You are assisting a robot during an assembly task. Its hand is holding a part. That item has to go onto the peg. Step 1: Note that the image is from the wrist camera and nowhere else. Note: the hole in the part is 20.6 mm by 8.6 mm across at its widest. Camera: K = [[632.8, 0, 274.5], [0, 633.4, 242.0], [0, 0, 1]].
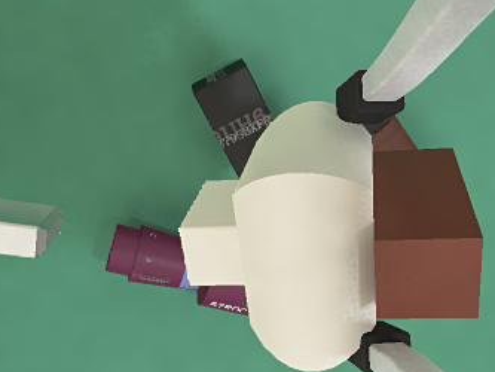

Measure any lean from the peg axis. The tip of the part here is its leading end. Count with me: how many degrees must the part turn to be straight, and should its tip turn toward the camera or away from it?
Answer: 18 degrees, toward the camera.
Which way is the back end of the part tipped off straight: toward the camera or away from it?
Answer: The back end is tipped toward the camera.
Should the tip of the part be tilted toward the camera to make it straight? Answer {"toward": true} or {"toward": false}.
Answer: {"toward": true}
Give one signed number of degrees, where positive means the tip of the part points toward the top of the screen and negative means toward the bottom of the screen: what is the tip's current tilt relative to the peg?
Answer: -9
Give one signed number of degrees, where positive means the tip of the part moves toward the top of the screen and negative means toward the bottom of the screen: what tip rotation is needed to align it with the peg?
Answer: 9
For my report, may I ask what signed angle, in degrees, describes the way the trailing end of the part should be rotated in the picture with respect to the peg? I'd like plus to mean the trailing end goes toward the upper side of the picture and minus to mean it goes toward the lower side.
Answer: -9°
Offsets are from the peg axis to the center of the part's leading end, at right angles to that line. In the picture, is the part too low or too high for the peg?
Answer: It's too high in the picture.
